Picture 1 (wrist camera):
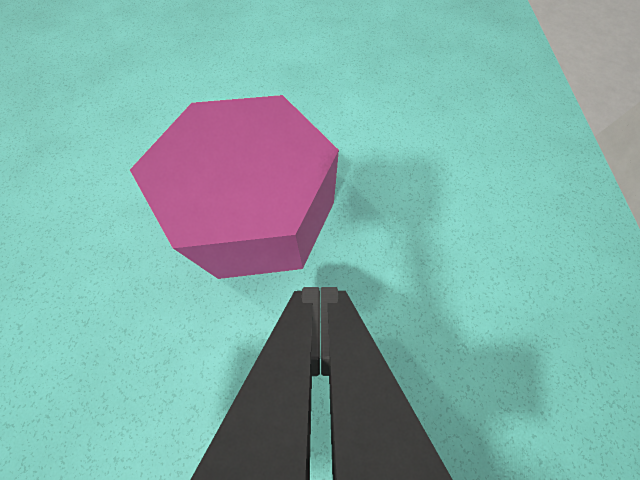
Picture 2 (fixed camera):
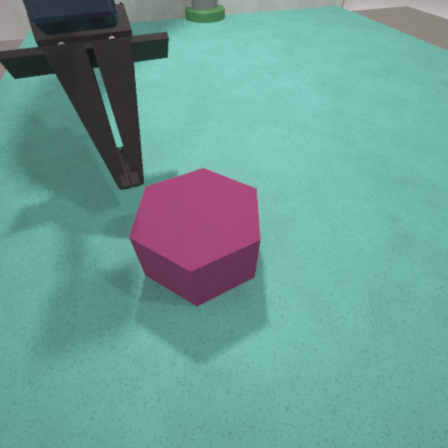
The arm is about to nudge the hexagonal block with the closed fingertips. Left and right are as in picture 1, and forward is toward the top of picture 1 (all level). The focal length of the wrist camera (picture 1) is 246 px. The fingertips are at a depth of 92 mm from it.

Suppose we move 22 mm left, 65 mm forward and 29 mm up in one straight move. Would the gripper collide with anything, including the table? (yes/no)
yes

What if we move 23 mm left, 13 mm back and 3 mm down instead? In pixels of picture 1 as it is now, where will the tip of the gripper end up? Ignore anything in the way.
[257, 330]
